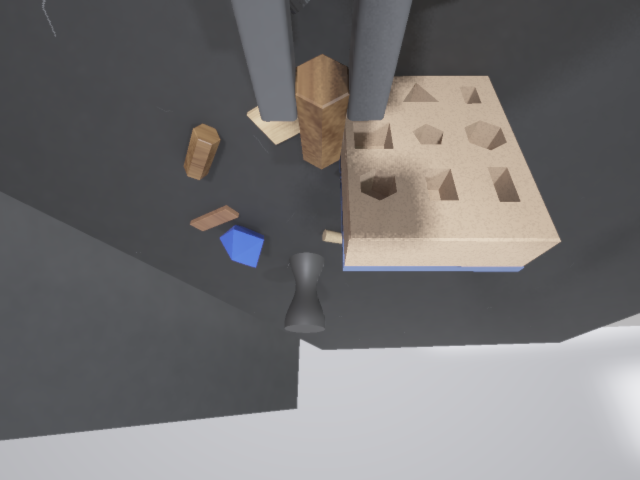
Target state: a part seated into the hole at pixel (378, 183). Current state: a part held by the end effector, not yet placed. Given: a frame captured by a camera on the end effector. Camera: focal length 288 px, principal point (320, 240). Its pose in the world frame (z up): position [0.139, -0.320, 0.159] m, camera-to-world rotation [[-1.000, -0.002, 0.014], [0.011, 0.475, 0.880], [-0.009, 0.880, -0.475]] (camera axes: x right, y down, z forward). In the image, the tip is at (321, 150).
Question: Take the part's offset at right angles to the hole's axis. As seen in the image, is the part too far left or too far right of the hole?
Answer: Too far left

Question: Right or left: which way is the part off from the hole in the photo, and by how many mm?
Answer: Left, 30 mm

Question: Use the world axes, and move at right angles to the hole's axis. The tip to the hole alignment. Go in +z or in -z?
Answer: +z

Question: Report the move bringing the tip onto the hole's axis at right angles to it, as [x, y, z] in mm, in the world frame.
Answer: [-29.0, 0.0, 12.5]

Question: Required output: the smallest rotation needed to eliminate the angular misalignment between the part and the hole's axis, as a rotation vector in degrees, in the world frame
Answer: [18, 0, 1]

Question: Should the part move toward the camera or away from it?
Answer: toward

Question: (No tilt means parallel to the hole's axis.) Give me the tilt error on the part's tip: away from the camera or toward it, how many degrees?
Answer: Away from the camera, 18.2°

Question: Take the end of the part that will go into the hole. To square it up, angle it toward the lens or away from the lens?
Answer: Toward the lens

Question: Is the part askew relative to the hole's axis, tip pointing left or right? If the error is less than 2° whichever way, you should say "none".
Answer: left

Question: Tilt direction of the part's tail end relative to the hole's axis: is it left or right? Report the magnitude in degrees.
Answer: 3.1° right

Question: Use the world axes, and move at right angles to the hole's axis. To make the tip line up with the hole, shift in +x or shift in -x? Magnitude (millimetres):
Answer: 29 mm -x

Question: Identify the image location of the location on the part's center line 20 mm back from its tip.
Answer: (321, 128)

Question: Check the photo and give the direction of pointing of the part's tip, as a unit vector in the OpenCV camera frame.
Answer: [0.00, 0.17, 0.98]

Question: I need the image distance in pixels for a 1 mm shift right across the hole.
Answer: 2.0

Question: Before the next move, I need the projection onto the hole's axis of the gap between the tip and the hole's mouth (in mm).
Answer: 11

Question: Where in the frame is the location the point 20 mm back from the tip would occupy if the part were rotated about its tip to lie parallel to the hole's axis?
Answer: (321, 116)

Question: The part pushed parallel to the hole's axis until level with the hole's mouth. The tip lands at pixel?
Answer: (321, 165)

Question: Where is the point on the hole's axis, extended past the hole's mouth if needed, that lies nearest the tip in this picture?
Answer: (381, 169)

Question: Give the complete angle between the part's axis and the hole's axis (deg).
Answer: 18.4
